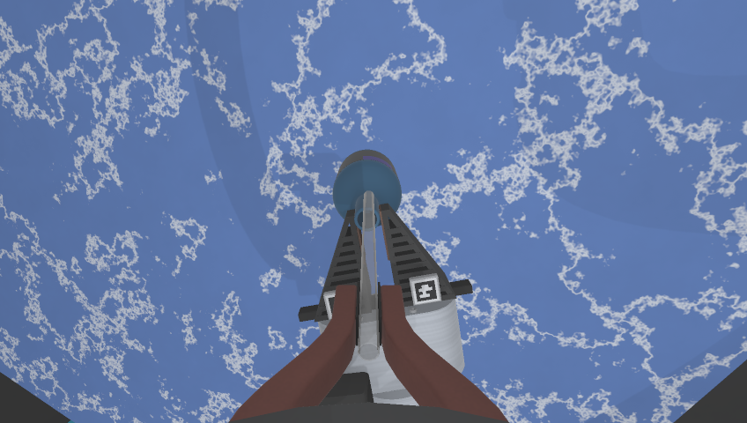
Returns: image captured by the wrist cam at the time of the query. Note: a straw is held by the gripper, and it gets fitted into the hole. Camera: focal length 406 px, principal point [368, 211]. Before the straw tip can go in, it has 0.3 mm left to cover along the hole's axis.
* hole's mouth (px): [367, 219]
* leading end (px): [368, 195]
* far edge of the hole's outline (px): [367, 228]
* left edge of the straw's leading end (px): [363, 195]
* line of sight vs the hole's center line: 17.6°
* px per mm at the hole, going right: 1.8
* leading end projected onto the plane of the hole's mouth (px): [368, 195]
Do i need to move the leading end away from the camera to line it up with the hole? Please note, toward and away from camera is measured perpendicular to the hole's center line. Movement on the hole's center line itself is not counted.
yes
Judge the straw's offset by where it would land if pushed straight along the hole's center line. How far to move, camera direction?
13.9 mm away from the camera.
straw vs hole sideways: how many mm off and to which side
1.0 mm, right
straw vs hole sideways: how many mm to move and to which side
1.0 mm, left
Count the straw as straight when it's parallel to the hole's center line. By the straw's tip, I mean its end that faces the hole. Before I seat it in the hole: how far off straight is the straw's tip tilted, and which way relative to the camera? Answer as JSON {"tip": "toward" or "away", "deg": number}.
{"tip": "toward", "deg": 3.8}
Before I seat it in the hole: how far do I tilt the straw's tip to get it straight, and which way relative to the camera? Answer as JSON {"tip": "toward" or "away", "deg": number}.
{"tip": "away", "deg": 3.8}
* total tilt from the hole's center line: 3.8°
